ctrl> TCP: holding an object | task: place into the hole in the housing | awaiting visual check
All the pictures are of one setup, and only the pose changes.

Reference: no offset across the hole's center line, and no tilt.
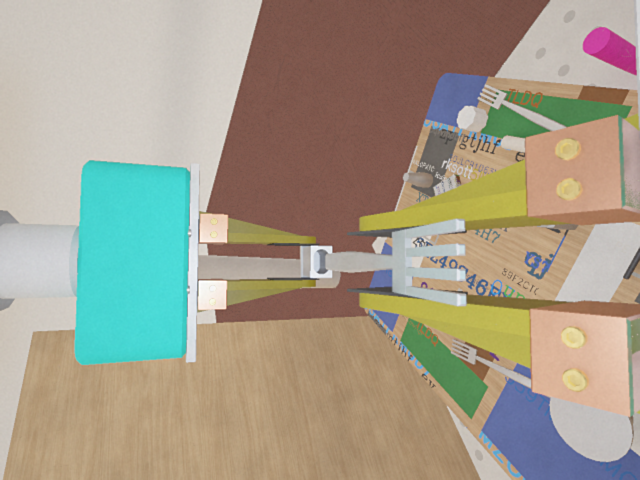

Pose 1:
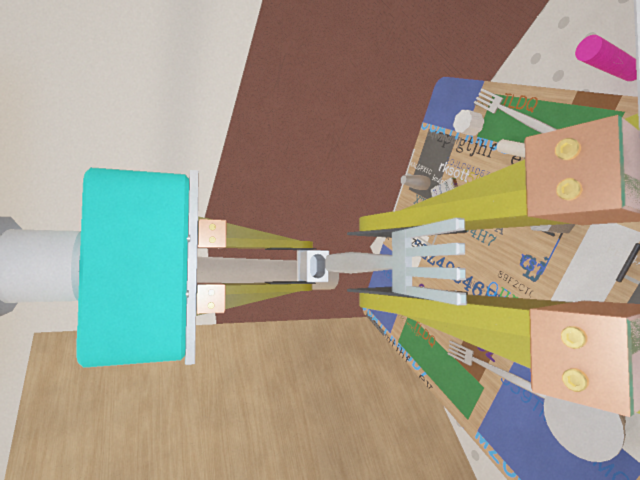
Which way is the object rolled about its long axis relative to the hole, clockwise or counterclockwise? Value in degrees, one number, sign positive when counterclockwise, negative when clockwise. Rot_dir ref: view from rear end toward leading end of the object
0

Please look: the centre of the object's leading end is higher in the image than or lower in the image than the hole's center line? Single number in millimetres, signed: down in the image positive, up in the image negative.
-2.2

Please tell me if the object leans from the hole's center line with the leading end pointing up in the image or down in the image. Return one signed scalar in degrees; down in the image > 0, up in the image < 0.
0

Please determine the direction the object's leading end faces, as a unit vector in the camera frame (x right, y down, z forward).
[-0.18, 0.06, 0.98]

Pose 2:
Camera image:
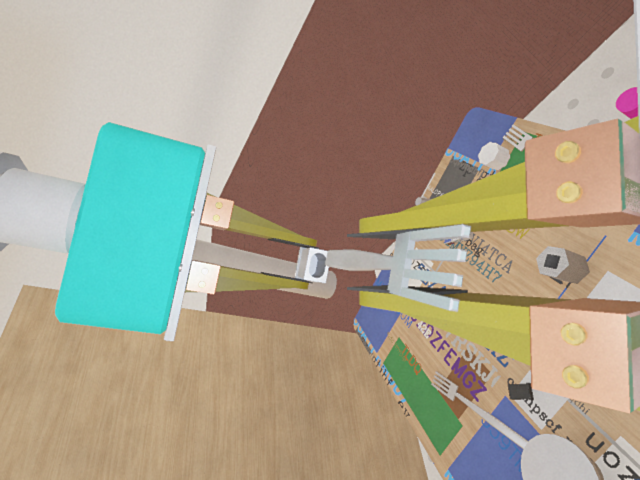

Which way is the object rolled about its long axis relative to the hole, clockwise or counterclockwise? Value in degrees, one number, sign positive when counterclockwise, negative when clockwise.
+1

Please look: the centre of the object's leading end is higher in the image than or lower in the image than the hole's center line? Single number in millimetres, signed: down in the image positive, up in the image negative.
-4.5

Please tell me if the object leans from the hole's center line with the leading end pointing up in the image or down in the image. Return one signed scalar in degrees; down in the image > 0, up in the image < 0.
-1

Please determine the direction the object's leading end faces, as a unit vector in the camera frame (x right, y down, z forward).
[-0.17, 0.03, 0.98]

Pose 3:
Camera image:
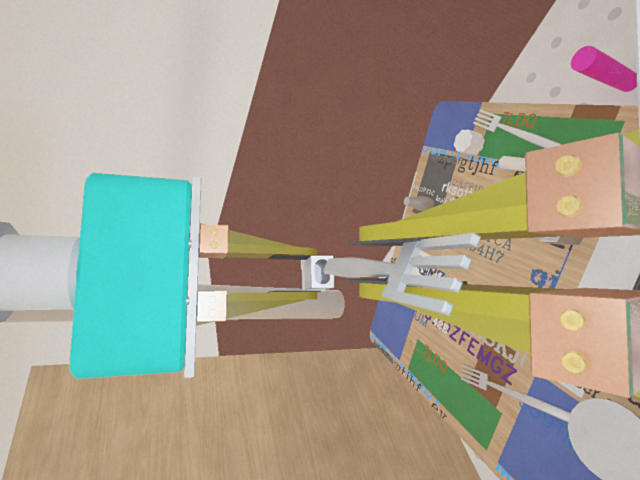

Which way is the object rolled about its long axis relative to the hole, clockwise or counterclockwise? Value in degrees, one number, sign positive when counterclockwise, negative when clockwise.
-25

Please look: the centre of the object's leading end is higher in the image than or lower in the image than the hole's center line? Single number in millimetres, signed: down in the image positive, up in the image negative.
-2.1

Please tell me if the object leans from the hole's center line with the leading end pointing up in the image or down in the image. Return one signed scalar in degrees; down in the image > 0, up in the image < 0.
-6

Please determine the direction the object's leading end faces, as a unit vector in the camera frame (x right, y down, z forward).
[-0.18, 0.05, 0.98]

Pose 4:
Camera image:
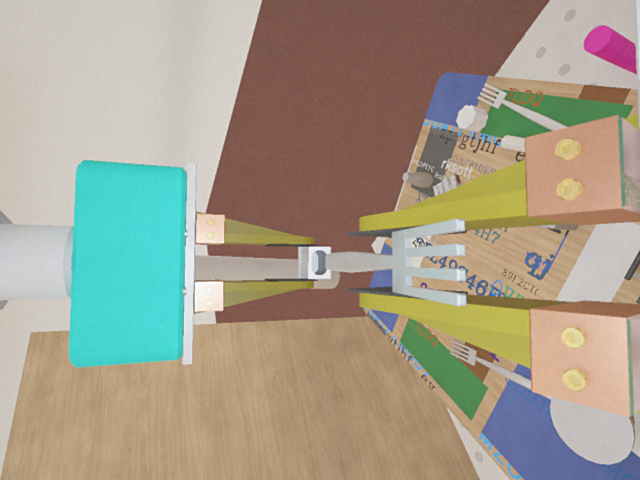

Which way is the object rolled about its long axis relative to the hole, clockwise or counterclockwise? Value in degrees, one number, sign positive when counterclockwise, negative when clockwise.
0

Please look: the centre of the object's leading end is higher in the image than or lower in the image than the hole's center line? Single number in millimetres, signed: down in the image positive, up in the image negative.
-0.6

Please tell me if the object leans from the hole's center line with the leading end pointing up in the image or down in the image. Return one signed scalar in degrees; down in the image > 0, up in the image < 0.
0

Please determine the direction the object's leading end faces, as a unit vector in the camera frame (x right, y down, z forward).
[-0.18, 0.05, 0.98]

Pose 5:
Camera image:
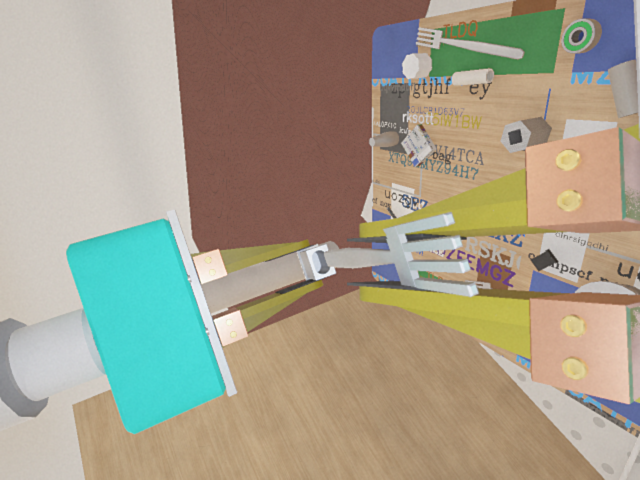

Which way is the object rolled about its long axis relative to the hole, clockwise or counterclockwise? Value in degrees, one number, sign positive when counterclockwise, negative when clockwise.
0

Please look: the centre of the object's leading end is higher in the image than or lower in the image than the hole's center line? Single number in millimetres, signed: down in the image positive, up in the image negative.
-2.0

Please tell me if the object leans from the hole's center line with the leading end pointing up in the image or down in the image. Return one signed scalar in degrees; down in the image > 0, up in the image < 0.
0

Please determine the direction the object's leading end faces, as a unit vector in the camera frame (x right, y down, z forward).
[-0.18, 0.05, 0.98]

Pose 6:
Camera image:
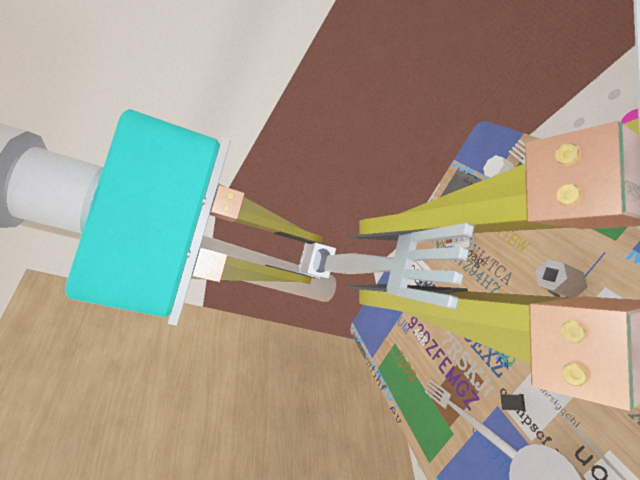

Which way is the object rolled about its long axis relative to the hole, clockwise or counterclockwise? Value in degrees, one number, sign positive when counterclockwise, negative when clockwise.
0

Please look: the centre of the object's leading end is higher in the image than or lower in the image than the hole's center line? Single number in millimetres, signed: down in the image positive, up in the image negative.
+1.6

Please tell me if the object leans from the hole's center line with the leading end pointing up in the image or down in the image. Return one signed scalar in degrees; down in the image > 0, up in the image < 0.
0

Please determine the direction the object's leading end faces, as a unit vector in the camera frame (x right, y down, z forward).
[-0.18, 0.05, 0.98]

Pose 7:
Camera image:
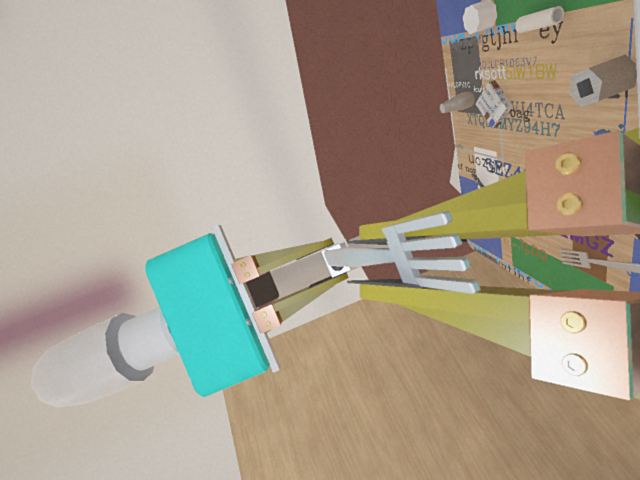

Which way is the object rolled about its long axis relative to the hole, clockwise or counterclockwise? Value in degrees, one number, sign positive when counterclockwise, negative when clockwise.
-1

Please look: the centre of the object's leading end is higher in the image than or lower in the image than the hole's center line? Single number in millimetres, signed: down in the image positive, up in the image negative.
-6.7

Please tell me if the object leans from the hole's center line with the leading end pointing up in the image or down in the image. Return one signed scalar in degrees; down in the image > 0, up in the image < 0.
+6

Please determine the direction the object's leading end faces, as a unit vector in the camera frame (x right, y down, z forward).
[-0.18, 0.05, 0.98]
